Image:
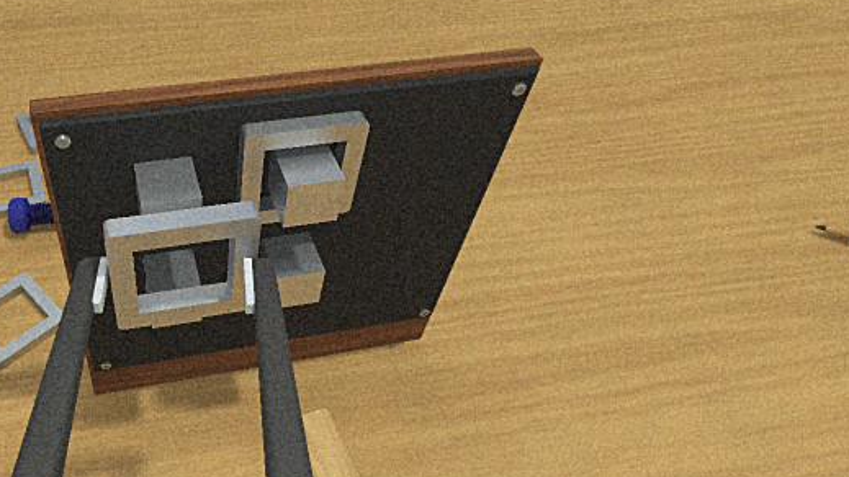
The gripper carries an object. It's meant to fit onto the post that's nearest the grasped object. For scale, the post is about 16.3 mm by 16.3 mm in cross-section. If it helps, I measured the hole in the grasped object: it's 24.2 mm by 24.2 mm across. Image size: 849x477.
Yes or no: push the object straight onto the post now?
Yes. It's lined up and straight, so push it straight on.
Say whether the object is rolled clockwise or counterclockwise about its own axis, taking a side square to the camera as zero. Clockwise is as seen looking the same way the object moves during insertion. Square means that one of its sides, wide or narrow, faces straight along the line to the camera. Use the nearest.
Clockwise
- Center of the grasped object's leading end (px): (181, 259)
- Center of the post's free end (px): (172, 223)
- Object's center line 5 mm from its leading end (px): (184, 274)
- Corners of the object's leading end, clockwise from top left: (102, 219), (255, 199), (247, 291), (116, 312)
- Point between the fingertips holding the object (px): (176, 262)
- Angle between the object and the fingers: 12°
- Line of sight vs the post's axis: 47°
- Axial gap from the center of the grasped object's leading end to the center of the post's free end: 15.1 mm
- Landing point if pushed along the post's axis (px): (172, 216)
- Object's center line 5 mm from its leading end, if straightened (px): (184, 274)
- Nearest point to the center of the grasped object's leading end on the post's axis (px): (181, 265)
